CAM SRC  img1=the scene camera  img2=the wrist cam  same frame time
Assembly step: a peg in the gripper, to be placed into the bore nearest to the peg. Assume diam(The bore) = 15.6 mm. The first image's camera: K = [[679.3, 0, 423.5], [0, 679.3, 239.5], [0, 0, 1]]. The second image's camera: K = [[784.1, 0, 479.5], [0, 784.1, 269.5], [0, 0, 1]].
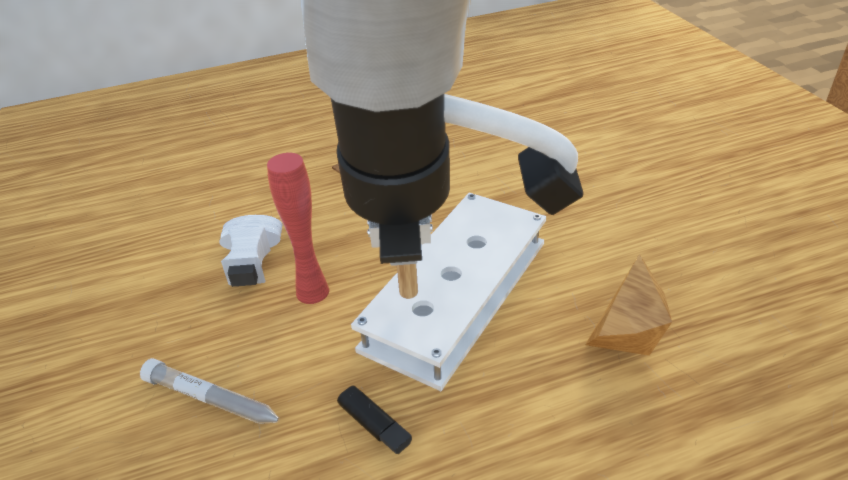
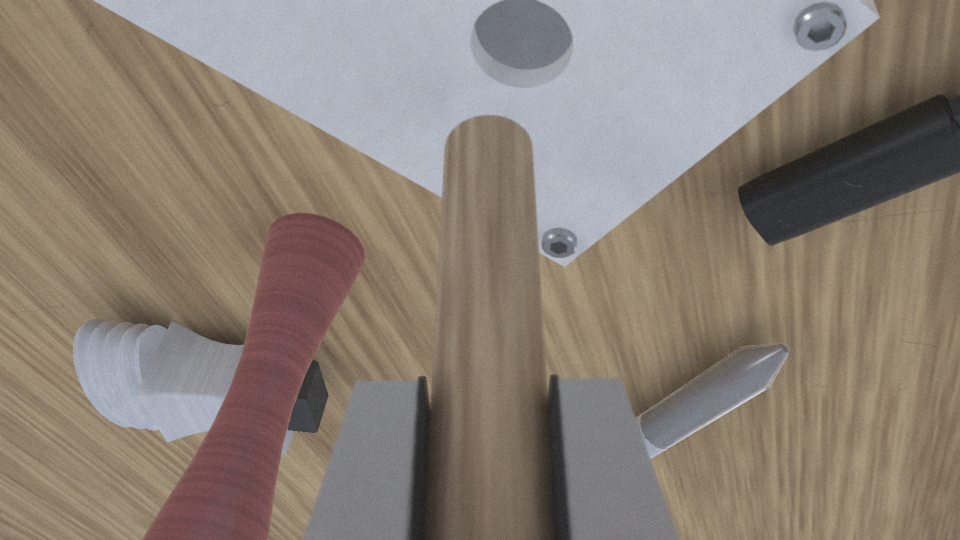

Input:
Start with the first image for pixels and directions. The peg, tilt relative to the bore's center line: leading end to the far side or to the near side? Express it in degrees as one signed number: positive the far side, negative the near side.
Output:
7
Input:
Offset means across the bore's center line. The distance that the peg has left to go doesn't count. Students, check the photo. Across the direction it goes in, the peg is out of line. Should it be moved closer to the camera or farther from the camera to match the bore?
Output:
Closer
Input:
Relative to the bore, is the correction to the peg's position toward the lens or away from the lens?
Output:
Toward the lens
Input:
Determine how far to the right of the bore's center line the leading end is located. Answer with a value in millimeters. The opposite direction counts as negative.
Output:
-9
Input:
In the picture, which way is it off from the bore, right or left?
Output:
left
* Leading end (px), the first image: [408, 291]
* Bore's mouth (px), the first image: [422, 308]
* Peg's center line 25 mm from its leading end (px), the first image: [406, 267]
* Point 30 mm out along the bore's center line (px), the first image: [420, 276]
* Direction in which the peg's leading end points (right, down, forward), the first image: [0.04, 0.67, 0.74]
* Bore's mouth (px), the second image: [521, 45]
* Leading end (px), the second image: [488, 150]
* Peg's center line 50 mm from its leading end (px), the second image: [489, 457]
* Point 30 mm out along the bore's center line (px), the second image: [497, 179]
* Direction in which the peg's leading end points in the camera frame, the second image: [0.01, -0.75, 0.66]
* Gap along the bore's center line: 14 mm
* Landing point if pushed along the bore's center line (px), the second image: [500, 92]
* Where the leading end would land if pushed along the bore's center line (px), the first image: [409, 306]
